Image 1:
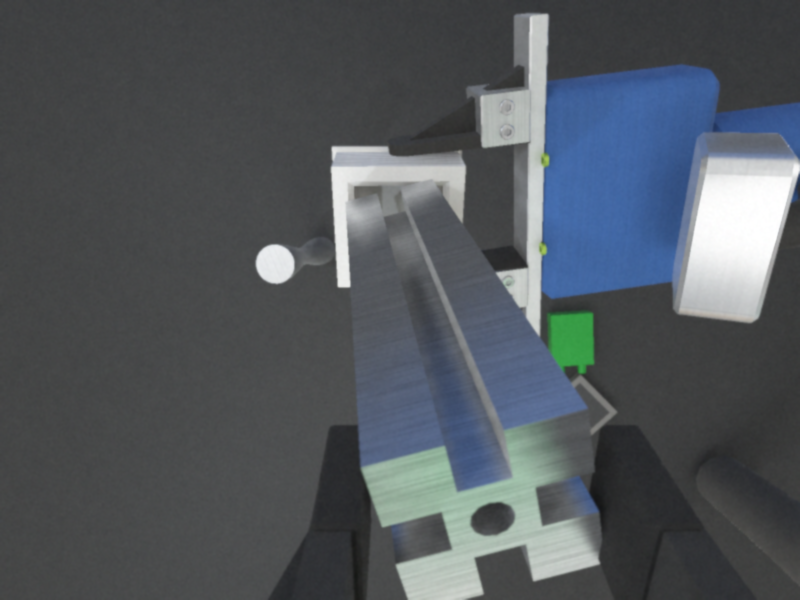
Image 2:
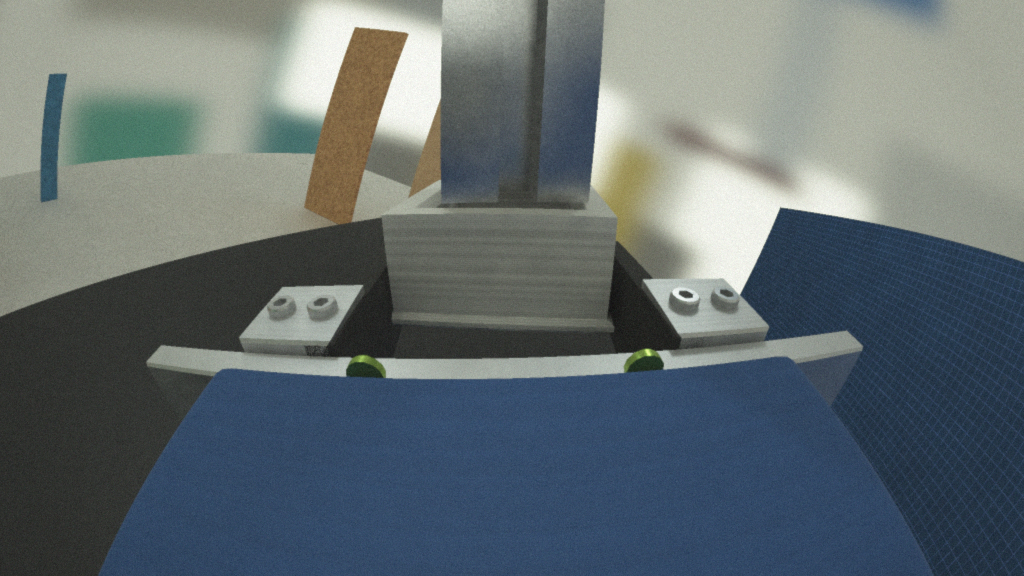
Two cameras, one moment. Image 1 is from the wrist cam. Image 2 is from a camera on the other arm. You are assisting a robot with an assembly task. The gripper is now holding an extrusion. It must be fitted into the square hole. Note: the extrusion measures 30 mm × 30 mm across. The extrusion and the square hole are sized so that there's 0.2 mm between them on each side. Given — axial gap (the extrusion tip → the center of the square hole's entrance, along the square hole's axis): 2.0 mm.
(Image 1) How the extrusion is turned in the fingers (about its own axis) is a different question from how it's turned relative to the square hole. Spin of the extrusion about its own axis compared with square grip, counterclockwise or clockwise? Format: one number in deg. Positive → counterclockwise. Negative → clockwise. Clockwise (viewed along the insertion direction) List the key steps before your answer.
Across its tip, its midline runs from [357, 242] to [440, 220]
Square in the fingers, that would run from [355, 233] to [441, 230]
So it's rolled about 14° counterclockwise
Answer: 14
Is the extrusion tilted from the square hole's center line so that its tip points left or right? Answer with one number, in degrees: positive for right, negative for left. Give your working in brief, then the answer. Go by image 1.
Tip at [398, 231]
50 mm back along its center line: [418, 291]
If it were straight, that would be at [403, 299]
The difference has a component of 15.3 px right
At about 3.77 px/mm, that's 15.3 / 3.77 = 4.1 mm
Its rear end leans asin(4.1 / 50) = 5° that way, so its tip points left
Answer: -5
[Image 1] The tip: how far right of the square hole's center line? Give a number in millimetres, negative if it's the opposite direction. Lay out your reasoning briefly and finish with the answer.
Tip at [398, 231], square hole at [398, 229]
Gap along the axis ≈ 2.0 mm
Pushed straight in, it lands at [398, 229]
Its miss has a component of 0.1 px right
Scale that way ≈ 2.86 px/mm
Offset = 0.1 / 2.86 = 0.0 mm
Answer: 0.0
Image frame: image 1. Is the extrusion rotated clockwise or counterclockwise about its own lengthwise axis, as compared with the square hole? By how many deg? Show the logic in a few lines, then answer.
Across its tip, its midline runs from [357, 242] to [440, 220]
Matched to the square hole, that would run from [355, 233] to [441, 230]
So it's rolled about 13° counterclockwise
Answer: 13 degrees counterclockwise
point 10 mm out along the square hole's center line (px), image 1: [399, 240]
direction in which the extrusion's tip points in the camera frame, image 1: [-0.11, -0.43, 0.90]
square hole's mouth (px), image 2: [506, 192]
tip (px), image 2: [506, 184]
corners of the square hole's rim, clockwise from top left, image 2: [425, 206], [456, 183], [566, 184], [576, 207]
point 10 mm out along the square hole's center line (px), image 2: [506, 150]
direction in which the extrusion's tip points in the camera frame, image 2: [-0.04, 0.87, 0.49]
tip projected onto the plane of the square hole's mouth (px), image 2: [506, 192]
